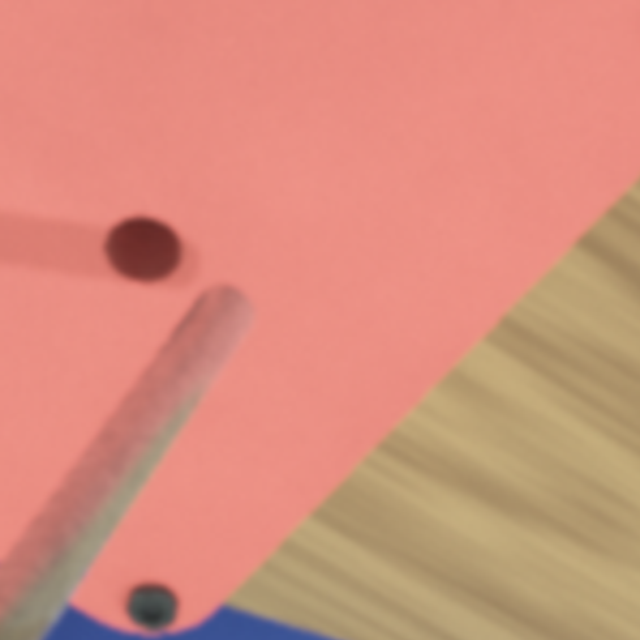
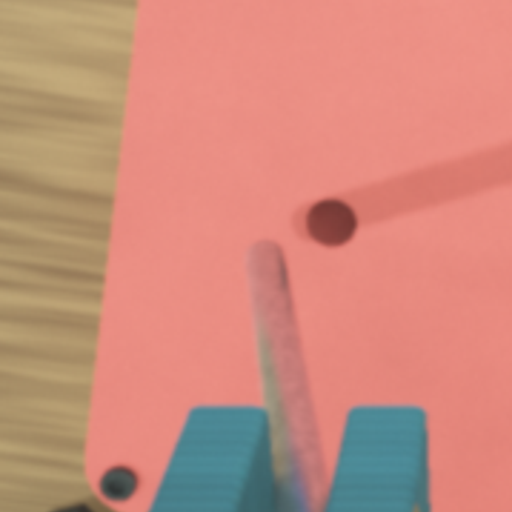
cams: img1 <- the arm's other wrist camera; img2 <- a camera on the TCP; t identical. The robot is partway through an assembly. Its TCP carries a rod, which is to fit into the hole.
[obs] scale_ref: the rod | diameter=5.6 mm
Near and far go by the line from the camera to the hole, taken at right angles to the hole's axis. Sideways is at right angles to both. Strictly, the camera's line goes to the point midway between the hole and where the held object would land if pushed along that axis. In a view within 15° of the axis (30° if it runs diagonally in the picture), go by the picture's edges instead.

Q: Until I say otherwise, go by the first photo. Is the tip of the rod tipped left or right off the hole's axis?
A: Right
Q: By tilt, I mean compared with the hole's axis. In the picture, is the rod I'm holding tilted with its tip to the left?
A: No
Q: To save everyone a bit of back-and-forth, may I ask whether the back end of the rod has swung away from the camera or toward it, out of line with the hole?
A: Toward
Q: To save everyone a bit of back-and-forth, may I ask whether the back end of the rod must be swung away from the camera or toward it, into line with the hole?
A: Away
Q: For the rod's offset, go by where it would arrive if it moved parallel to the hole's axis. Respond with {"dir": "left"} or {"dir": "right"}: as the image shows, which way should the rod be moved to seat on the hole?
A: {"dir": "left"}
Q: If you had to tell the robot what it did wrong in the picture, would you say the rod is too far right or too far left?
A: I'd say it's too far right.
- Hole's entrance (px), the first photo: (143, 249)
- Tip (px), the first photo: (225, 311)
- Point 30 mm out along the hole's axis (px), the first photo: (100, 449)
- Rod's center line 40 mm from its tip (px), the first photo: (58, 547)
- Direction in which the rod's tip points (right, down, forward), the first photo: [0.28, -0.34, 0.90]
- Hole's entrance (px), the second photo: (331, 223)
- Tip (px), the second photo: (264, 258)
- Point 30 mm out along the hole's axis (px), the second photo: (293, 312)
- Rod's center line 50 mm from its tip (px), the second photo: (295, 450)
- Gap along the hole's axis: 7.7 mm
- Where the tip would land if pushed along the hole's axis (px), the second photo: (275, 237)
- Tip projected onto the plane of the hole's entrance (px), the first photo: (232, 265)
